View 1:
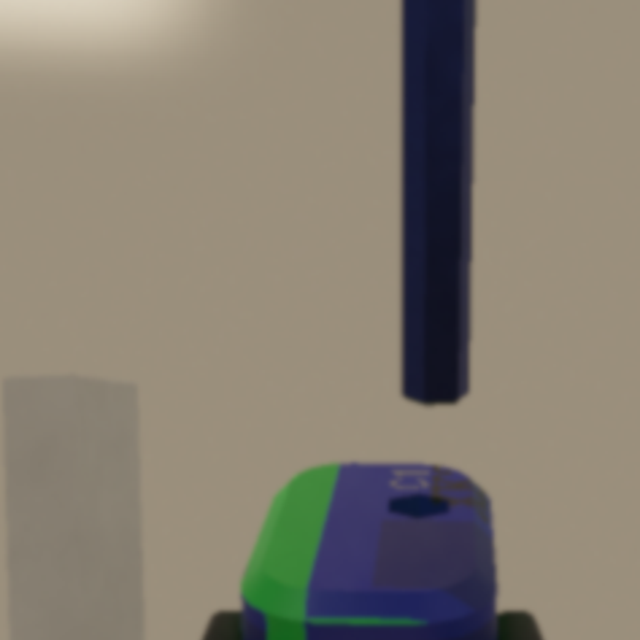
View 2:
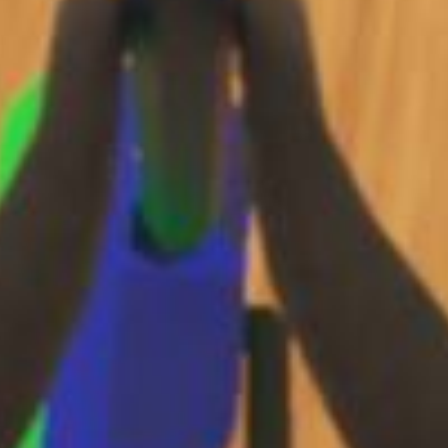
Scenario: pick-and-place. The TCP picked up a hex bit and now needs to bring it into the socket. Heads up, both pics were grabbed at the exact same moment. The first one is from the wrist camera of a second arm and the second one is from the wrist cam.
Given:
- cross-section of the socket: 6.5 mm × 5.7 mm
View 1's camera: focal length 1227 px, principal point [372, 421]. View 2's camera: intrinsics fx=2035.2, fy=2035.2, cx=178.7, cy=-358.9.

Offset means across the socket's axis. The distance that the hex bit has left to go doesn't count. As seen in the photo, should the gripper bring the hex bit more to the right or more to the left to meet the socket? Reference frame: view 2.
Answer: It should bring it more to the left.

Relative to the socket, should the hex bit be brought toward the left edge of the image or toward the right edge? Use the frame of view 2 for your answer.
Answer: It should be brought toward the left edge.

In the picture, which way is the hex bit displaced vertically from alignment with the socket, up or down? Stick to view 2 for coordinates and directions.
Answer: Down

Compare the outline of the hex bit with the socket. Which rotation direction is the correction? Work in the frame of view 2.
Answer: Counterclockwise
